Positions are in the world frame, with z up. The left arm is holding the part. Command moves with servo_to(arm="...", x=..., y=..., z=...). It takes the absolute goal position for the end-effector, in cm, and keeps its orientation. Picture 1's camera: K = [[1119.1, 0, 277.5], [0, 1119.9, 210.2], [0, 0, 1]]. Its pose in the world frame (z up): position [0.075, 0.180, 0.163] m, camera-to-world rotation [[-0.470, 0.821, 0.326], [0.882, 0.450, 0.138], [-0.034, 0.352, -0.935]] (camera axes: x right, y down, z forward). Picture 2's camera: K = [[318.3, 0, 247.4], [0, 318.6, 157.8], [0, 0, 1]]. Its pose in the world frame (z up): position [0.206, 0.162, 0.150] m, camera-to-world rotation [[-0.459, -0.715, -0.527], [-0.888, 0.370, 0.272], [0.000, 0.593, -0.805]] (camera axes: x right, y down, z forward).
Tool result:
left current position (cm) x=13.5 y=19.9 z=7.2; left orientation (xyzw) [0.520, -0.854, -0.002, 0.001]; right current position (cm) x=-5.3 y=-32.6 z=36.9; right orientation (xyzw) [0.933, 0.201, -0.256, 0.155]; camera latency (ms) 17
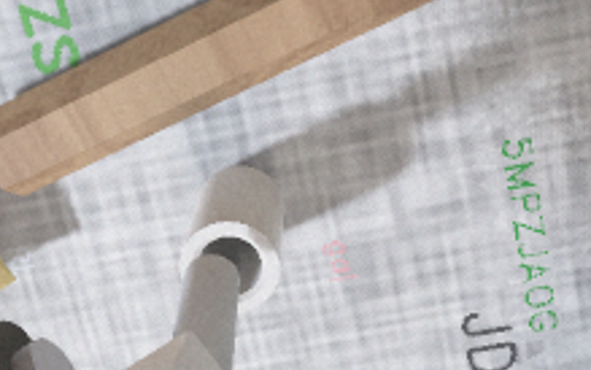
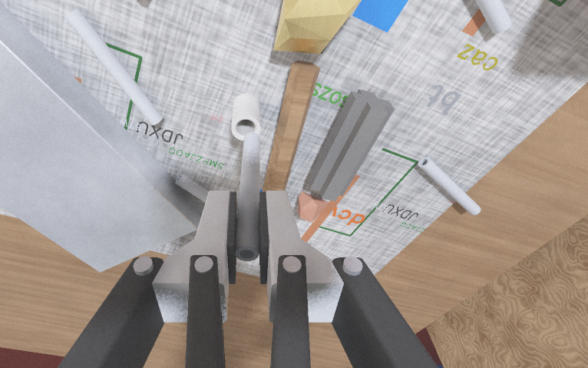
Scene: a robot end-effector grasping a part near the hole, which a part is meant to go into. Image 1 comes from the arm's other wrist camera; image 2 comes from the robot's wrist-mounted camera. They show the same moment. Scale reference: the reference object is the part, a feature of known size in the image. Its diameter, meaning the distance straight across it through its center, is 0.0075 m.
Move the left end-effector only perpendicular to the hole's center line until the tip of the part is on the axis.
servo_to(arm="left", x=13.6, y=20.2, z=7.2)
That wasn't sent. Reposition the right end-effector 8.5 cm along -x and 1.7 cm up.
servo_to(arm="right", x=-13.8, y=-32.6, z=38.6)
